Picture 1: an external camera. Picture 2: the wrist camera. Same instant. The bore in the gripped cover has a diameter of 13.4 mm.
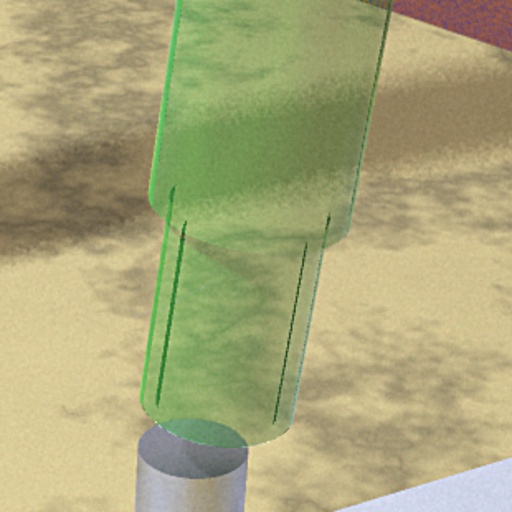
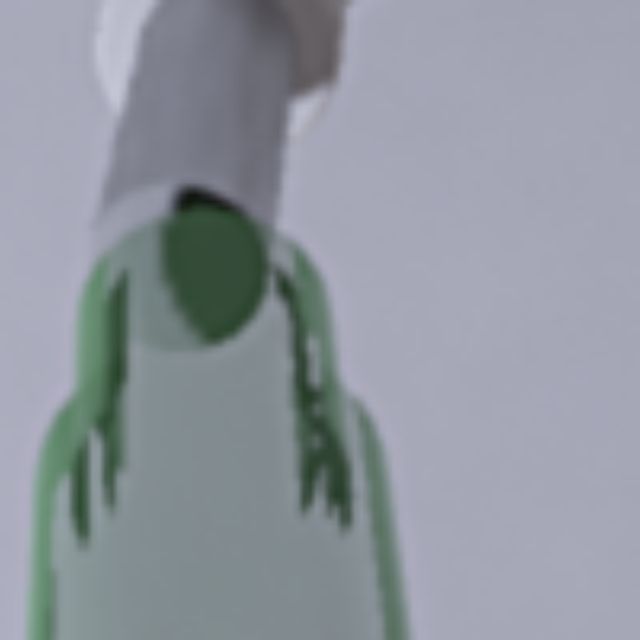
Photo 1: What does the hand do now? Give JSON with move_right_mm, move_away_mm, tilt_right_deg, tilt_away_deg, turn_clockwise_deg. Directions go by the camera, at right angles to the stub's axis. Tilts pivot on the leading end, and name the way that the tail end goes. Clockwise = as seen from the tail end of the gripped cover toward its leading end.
{"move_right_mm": -2.3, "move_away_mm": 1.3, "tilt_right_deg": -5, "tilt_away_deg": 0, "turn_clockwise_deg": 0}
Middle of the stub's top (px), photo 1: (193,447)
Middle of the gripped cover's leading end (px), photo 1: (216,406)
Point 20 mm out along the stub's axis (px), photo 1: (203,289)
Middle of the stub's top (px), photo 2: (177,269)
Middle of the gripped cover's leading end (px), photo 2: (204,328)
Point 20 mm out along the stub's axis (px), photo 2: (153,397)
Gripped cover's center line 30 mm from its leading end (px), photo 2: (213,539)
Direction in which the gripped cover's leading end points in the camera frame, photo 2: [0.00, -0.51, 0.86]
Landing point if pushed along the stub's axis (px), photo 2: (210,288)
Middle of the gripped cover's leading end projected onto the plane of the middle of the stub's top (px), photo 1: (213,455)
